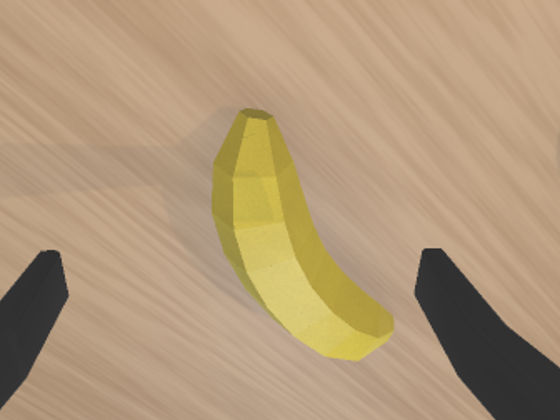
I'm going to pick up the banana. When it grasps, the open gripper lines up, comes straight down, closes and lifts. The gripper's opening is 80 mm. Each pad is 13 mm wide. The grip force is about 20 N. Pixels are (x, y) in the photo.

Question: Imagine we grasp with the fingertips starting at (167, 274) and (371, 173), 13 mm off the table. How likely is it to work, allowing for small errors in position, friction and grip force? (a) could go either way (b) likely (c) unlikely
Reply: a
